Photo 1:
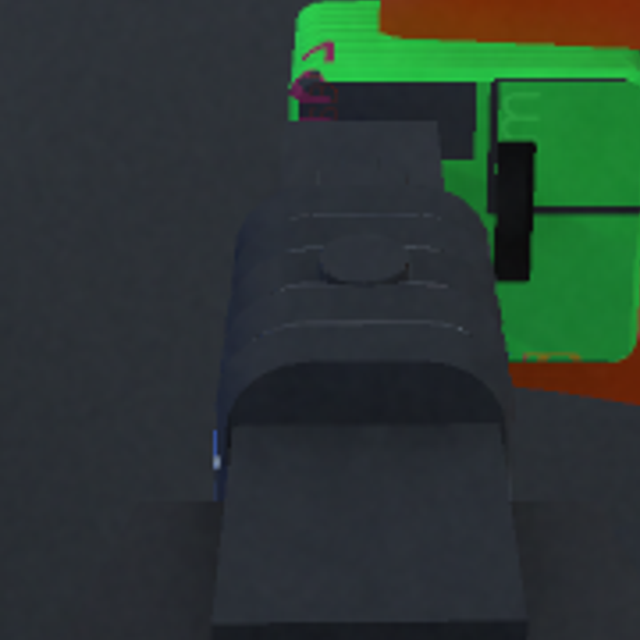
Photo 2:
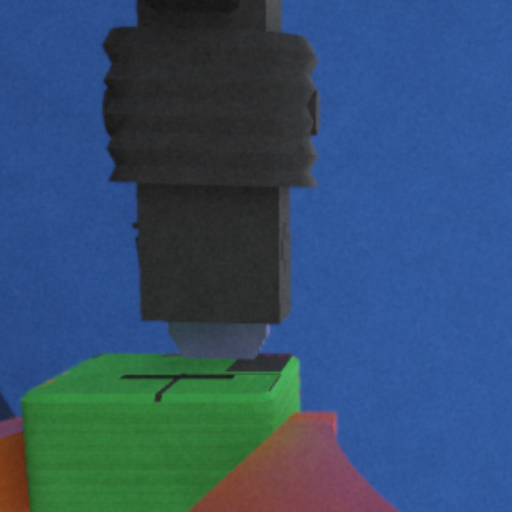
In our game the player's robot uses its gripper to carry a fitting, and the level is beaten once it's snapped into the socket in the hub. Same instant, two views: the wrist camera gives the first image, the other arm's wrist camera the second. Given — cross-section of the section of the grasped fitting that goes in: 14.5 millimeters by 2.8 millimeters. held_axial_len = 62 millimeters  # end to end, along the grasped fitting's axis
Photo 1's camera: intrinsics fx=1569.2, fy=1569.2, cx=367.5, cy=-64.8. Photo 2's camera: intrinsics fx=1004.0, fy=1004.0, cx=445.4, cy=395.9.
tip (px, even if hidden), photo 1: (360, 185)
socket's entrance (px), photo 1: (514, 212)
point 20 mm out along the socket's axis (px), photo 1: (536, 343)
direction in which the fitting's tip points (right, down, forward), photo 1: [-0.01, -0.34, 0.94]
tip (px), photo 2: (219, 357)
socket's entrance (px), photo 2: (178, 376)
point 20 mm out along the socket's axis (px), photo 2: (170, 227)
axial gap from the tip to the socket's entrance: 0.3 mm
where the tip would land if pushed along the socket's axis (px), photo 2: (220, 359)
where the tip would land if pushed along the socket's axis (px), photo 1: (360, 184)

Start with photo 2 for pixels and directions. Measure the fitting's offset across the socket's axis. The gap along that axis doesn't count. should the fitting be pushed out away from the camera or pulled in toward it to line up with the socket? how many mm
pulled in toward the camera, 13.3 mm

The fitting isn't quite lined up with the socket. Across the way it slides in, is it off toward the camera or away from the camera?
away

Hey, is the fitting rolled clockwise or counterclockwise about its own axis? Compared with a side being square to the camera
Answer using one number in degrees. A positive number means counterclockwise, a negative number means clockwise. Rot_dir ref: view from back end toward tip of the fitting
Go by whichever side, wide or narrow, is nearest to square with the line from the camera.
-10.7
